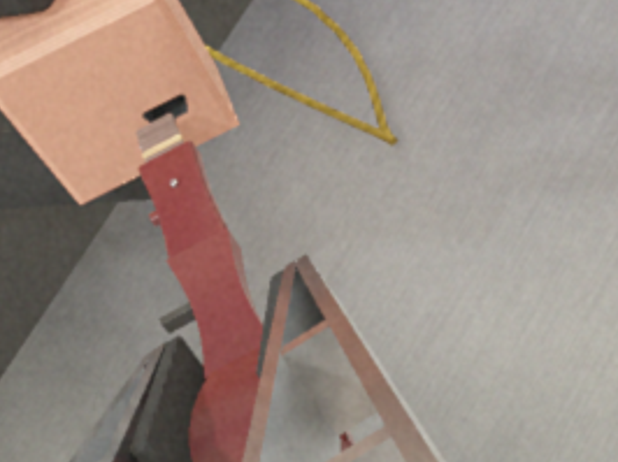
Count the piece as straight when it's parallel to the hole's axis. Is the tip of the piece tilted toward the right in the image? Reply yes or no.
no
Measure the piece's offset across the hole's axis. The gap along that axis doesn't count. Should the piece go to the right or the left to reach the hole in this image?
The right
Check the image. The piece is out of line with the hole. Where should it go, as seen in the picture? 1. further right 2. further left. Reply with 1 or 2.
1
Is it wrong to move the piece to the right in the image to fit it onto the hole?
No
